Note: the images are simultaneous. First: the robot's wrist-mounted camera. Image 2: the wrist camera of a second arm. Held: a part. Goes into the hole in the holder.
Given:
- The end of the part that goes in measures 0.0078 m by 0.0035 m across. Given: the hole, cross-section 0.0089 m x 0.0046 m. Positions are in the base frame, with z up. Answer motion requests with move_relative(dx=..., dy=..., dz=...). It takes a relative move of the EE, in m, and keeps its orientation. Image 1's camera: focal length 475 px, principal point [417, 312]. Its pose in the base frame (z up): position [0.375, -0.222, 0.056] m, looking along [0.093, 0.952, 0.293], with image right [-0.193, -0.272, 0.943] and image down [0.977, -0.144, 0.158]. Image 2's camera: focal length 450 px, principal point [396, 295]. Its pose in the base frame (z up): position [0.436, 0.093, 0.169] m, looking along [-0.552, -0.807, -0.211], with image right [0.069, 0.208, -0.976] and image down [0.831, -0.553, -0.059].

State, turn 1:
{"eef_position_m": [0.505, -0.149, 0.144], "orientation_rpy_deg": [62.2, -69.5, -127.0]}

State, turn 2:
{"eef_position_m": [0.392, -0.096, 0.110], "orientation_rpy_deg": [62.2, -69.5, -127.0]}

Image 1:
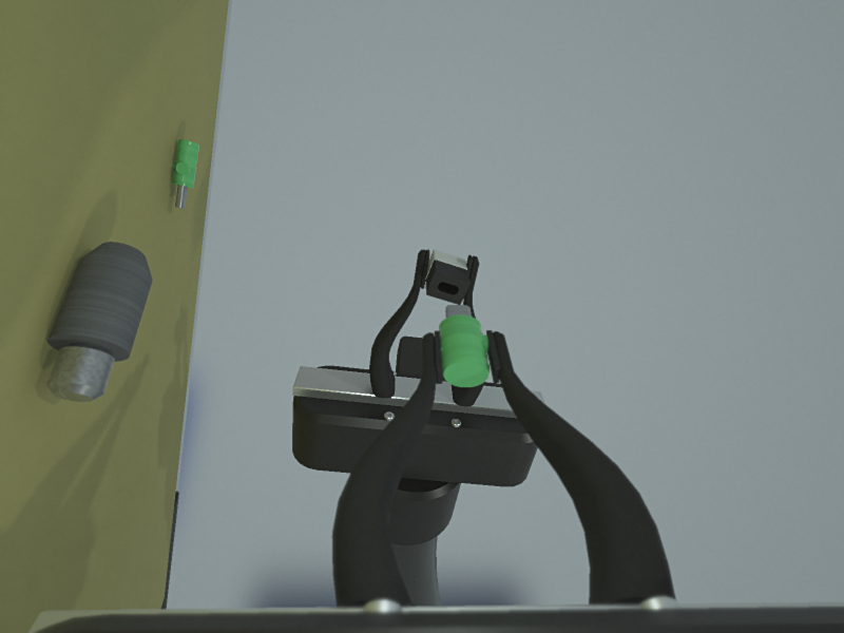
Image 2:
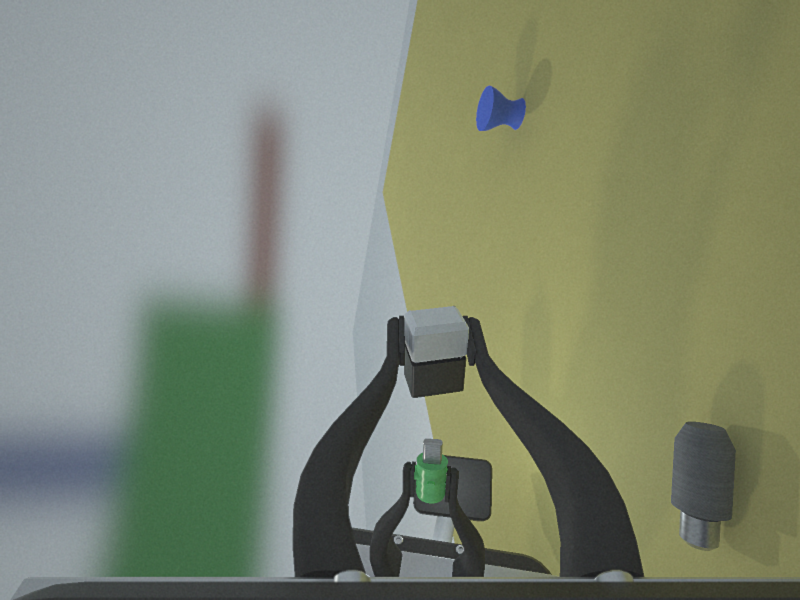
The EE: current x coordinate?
0.392 m

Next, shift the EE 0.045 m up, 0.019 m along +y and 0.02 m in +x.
move_relative(dx=0.020, dy=0.019, dz=0.045)

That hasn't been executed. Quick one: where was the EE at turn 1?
[0.505, -0.149, 0.144]
